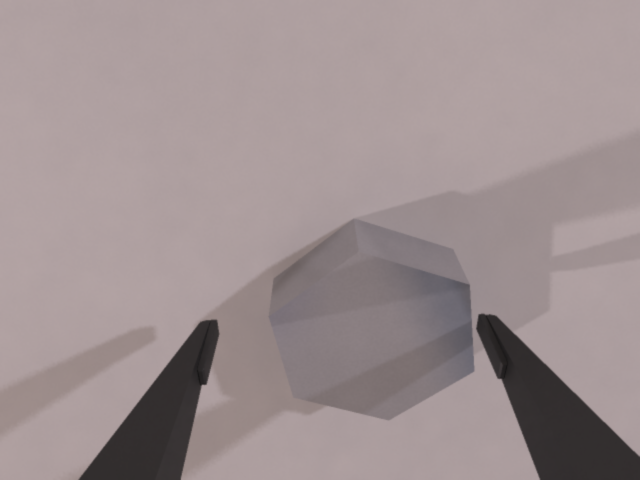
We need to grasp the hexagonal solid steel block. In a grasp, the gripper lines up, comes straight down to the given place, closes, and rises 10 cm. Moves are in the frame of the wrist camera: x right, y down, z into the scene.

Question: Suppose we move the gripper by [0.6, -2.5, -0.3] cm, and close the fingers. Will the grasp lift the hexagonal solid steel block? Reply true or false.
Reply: false

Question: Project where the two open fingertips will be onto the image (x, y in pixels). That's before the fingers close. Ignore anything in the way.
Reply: [237, 242] and [501, 237]

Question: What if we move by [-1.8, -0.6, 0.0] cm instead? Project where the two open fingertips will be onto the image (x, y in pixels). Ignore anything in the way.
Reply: [159, 305] and [418, 299]

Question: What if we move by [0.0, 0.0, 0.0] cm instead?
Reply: [218, 325] and [476, 319]
